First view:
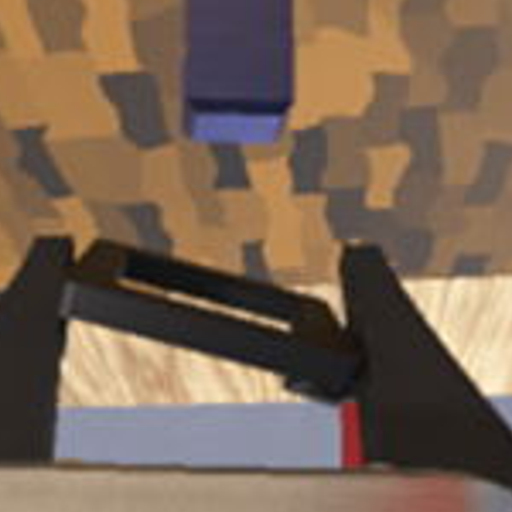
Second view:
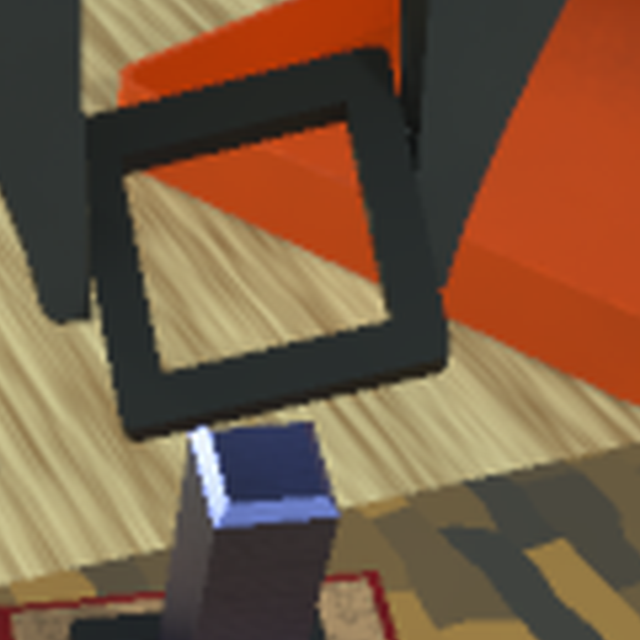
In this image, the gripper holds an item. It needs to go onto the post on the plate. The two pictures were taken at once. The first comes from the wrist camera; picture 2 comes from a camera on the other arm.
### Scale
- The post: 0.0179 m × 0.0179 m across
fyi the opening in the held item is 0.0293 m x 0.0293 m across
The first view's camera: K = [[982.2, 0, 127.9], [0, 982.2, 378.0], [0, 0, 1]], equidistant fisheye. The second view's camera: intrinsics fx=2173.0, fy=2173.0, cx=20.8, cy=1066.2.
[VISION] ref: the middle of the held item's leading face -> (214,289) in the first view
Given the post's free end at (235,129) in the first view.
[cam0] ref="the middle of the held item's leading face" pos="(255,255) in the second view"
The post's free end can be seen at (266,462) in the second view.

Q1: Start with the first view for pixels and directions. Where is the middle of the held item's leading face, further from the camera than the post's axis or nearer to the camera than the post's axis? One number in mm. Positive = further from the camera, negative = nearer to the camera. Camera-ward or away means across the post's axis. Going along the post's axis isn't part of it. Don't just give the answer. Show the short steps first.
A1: The first view: leading end at (214,289), post at (235,129)
The second view: leading end at (255,255), post at (266,462)
Let g be the gap along the axis, d the offset away from the first view's camera, and s the offset to the right in the first view
s ≈ -3.3 mm
In the first view it looks 24.5 mm out along the axis: 0.94 g + 0.33 d = 24.5
In the second view it looks 25.1 mm out along the axis: 0.7 g - 0.65 d + 0.3 s = 25.1
Solving: g = 29.1 mm, d = -8.8 mm
=> -8.8
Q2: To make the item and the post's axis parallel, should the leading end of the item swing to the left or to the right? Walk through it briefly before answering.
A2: Leading end at (214,289)
10 mm back along its center line: (196,350)
If it were straight, that would be at (213,354)
The difference has a component of 16.8 px to the left
At about 6.5 px/mm, that's 16.8 / 6.5 = 2.6 mm
Its back end leans asin(2.6 / 10) = 15° that way, so its leading end points to the right
=> Left
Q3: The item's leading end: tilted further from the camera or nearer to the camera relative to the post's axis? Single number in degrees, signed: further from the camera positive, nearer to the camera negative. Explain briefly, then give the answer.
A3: If it were straight, the item would be seen about 80° from end-on
It's seen about 100° from end-on
Its back end leans 100 - 80 = 20° further from the camera, so its leading end points nearer to the camera
=> -20
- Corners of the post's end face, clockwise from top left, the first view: (196,113), (282,116), (271,143), (192,141)
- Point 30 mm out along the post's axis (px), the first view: (234,304)
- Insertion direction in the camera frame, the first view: [0.03, -1.00, 0.09]
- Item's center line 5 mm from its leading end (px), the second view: (254,237)
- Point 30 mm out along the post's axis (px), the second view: (300,294)
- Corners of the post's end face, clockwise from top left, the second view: (208,430), (304,421), (325,496), (227,505)
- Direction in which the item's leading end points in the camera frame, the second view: [0.13, 0.08, 0.99]
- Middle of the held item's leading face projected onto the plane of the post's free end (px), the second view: (226,419)
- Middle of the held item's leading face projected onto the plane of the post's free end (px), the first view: (215,110)
